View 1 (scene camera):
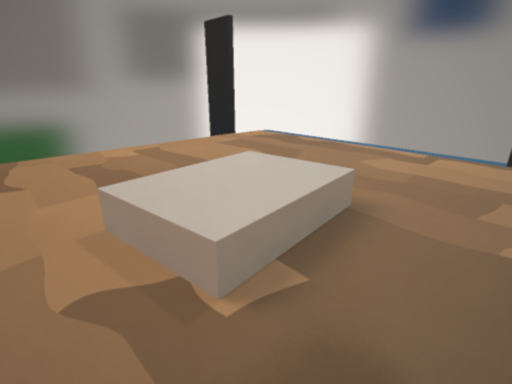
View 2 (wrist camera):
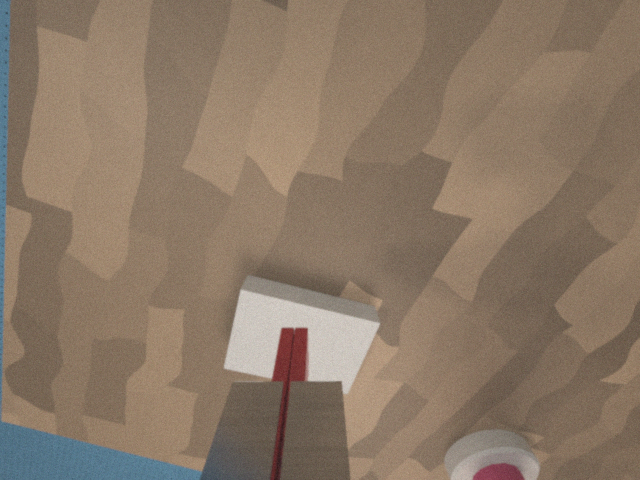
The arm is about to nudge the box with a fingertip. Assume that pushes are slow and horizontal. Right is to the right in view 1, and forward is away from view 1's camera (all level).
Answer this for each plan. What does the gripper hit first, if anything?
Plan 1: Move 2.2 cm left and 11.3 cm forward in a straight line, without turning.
Nothing
